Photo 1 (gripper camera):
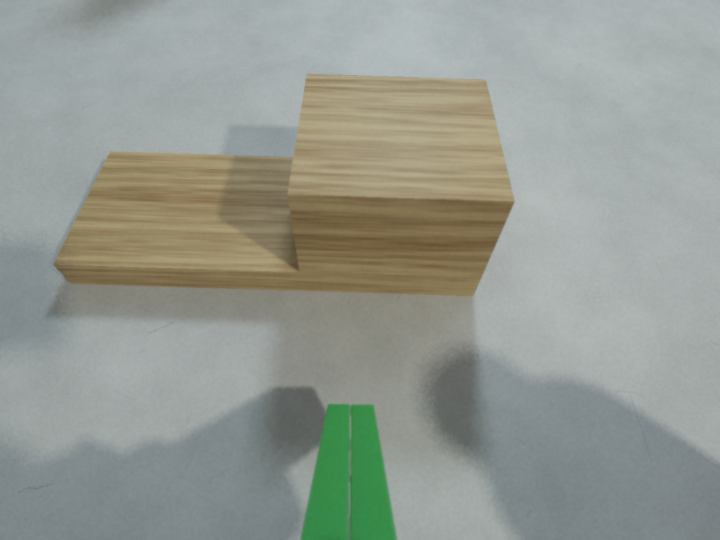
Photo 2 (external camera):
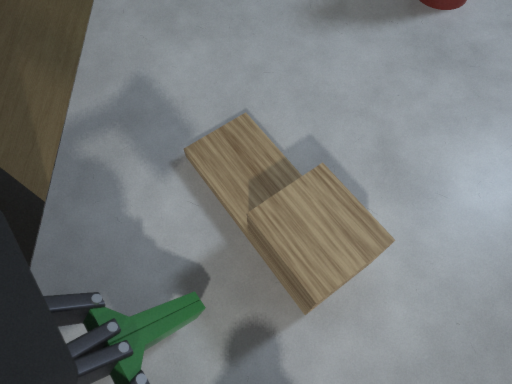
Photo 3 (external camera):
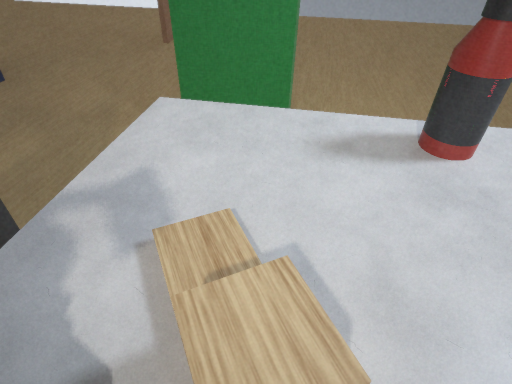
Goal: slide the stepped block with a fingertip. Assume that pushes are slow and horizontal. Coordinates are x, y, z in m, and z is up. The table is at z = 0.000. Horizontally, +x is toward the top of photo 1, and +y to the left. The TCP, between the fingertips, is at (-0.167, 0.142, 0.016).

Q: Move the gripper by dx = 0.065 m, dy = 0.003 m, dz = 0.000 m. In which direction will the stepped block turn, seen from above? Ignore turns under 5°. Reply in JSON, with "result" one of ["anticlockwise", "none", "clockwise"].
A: {"result": "none"}

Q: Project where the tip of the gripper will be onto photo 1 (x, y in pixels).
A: (342, 220)

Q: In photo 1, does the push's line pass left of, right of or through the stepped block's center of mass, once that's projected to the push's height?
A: Through it
